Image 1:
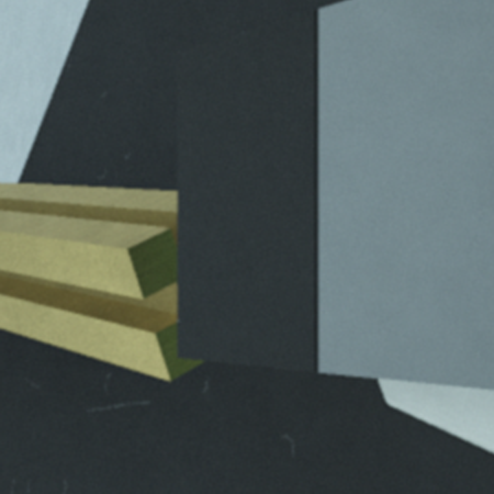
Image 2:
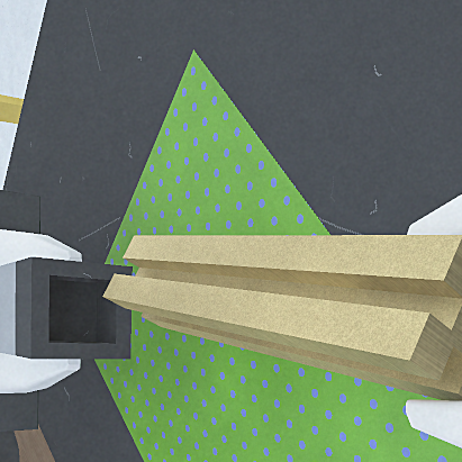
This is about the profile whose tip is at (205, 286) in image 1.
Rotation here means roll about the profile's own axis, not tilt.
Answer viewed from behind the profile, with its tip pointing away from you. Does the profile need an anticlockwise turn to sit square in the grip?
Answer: yes
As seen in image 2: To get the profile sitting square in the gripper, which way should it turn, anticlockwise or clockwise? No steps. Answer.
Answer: anticlockwise
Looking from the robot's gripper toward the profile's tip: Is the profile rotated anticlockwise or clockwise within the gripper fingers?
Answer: clockwise
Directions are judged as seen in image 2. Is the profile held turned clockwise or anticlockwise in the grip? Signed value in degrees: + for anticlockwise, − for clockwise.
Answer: -23
